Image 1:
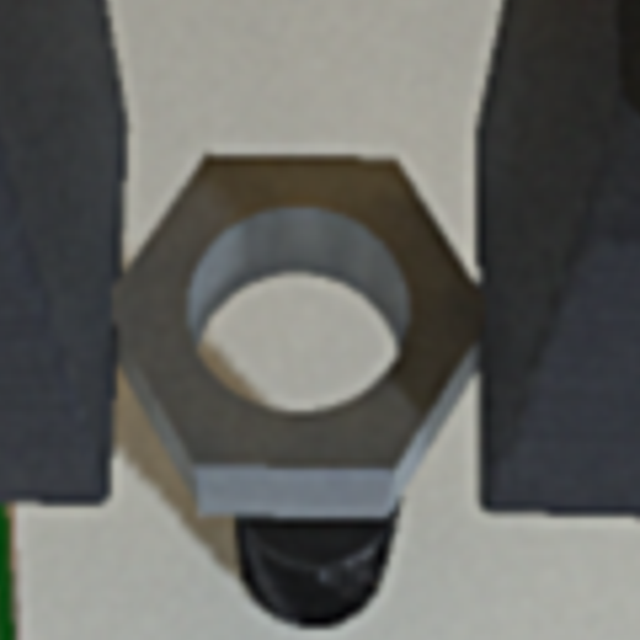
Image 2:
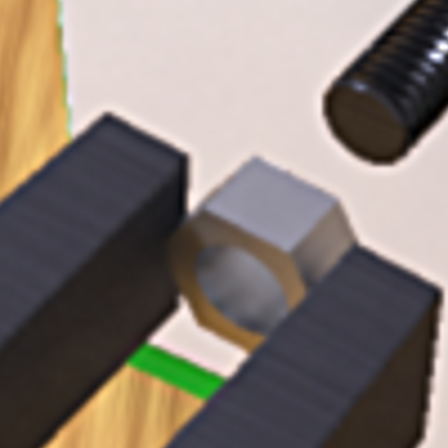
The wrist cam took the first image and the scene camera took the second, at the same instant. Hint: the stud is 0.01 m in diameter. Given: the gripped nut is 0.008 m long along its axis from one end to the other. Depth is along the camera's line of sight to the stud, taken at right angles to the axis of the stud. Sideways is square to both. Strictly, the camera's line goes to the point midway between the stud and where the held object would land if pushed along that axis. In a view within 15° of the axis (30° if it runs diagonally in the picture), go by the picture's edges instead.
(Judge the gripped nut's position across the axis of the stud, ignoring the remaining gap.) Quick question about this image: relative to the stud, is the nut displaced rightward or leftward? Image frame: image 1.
It's displaced leftward.

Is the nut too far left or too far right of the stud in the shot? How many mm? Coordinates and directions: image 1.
Left, 1 mm

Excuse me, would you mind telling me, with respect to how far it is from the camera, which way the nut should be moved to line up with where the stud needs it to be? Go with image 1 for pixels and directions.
Nearer the camera

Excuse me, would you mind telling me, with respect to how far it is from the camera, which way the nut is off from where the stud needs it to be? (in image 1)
Too far from the camera
